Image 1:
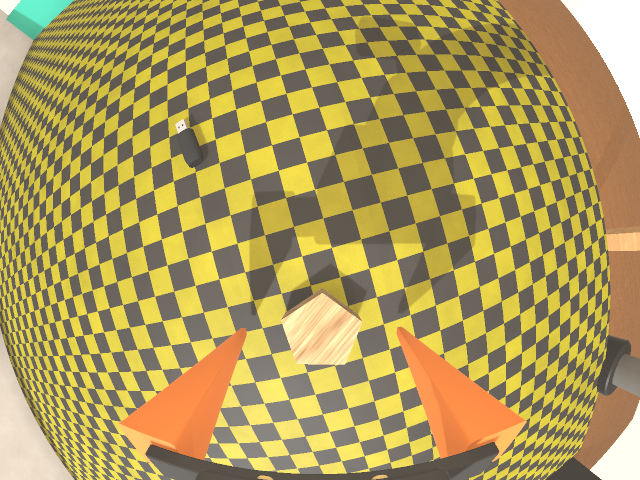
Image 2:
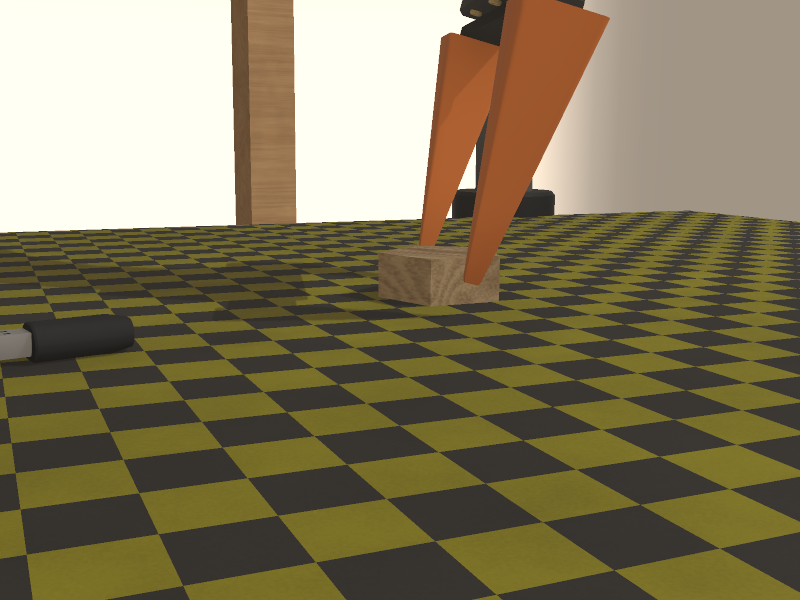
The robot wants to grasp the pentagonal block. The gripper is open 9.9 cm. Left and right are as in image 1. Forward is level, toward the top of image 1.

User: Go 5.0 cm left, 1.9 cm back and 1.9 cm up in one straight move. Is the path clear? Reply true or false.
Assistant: true
